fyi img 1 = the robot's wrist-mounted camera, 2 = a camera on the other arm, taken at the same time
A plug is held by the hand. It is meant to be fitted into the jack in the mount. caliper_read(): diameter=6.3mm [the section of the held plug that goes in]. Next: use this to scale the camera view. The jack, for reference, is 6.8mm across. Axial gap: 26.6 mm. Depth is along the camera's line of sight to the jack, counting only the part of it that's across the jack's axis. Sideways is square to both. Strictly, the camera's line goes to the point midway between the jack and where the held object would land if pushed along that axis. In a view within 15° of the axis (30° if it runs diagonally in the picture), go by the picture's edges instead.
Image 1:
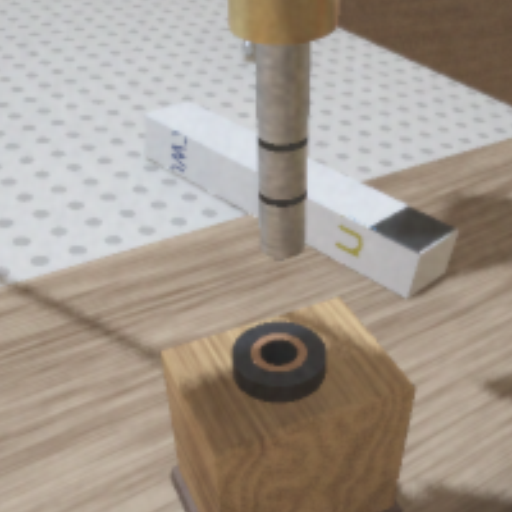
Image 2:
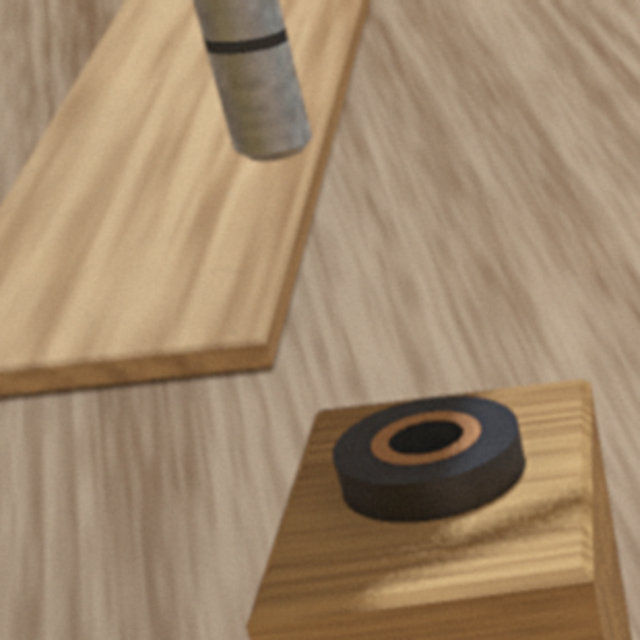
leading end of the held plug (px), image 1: [282, 251]
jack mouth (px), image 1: [278, 352]
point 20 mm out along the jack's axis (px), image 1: [278, 257]
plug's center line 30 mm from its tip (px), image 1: [283, 24]
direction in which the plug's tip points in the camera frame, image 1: [0.03, 0.69, 0.72]
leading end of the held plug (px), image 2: [275, 152]
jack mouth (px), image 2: [426, 437]
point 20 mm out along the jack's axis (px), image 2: [378, 230]
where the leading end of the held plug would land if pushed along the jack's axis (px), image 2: [348, 432]
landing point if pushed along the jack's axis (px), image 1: [281, 384]
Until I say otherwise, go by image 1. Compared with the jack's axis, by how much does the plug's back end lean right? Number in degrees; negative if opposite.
0.0
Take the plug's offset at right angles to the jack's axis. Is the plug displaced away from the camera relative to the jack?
No
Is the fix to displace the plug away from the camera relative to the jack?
Yes
